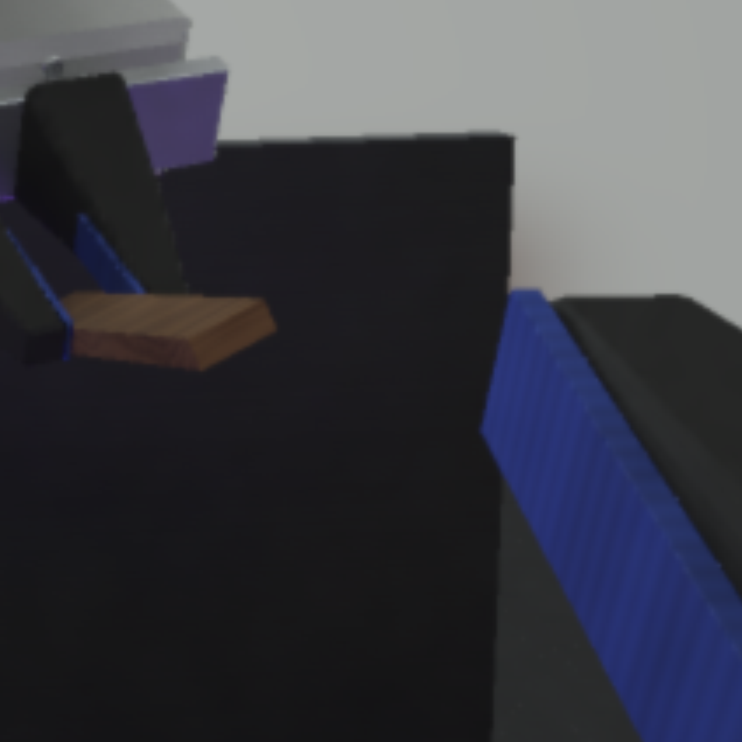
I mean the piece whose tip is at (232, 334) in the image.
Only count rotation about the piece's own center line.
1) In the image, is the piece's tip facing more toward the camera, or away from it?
Toward

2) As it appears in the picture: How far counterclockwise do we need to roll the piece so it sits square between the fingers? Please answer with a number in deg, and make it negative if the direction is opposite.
-15

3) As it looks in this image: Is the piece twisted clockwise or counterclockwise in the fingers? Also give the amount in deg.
Counterclockwise, 15°

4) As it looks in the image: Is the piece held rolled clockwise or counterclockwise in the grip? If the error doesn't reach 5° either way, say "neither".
Counterclockwise

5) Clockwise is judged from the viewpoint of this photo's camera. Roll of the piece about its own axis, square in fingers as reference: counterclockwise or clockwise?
Counterclockwise
